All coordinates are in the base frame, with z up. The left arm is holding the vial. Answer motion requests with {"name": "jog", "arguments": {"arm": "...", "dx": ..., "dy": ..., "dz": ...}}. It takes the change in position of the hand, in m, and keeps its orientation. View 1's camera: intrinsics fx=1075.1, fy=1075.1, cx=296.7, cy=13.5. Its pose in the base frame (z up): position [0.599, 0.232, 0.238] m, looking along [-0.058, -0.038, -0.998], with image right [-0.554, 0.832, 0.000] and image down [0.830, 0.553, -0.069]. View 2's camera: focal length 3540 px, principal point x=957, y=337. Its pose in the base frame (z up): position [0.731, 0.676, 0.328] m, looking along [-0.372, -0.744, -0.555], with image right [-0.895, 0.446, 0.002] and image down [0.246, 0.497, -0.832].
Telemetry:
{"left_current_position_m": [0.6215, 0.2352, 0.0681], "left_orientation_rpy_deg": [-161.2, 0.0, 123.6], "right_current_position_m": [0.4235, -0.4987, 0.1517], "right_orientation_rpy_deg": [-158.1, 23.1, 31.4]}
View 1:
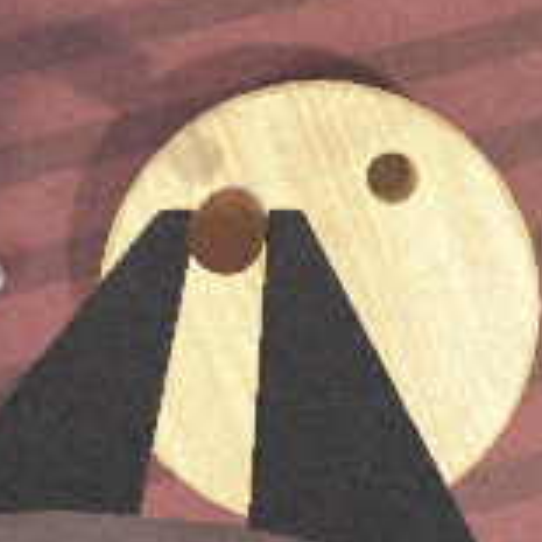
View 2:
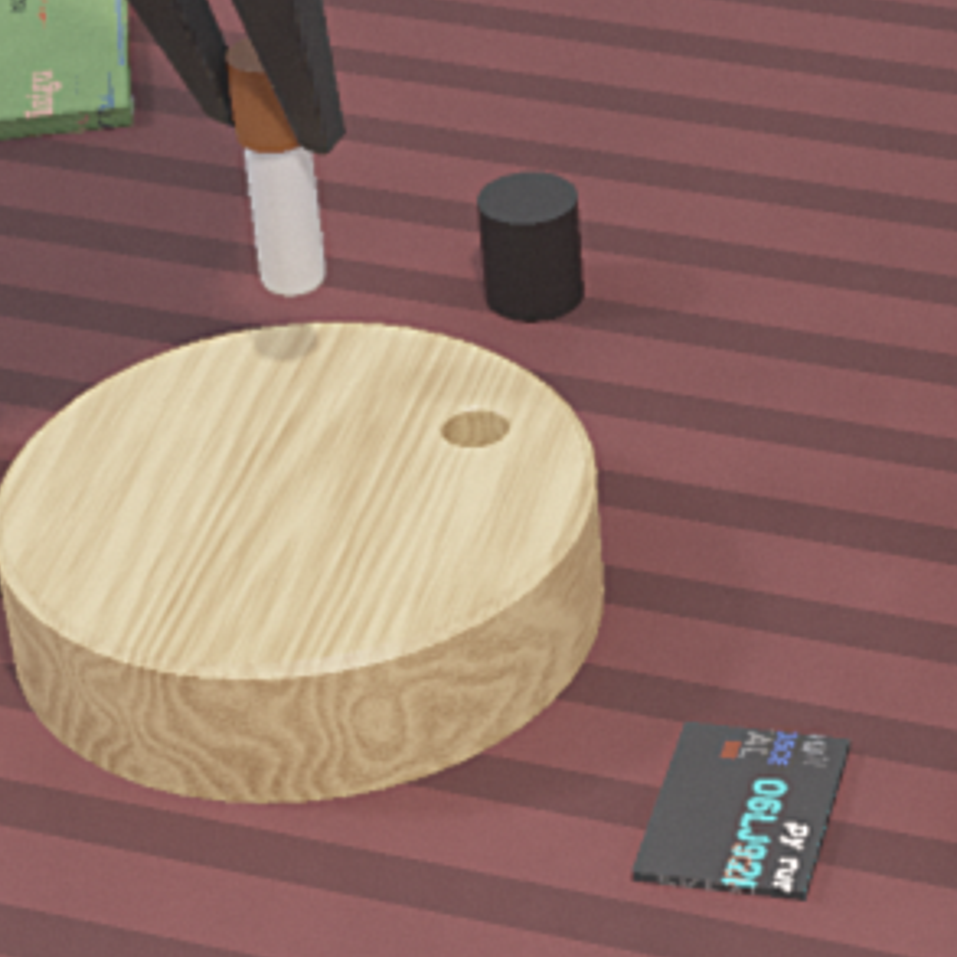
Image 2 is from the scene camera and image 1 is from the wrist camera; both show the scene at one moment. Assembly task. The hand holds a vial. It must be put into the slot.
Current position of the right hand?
[0.4235, -0.4987, 0.1517]
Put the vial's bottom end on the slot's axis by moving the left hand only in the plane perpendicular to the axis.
{"name": "jog", "arguments": {"arm": "left", "dx": -0.0190, "dy": 0.0221, "dz": 0.0000}}
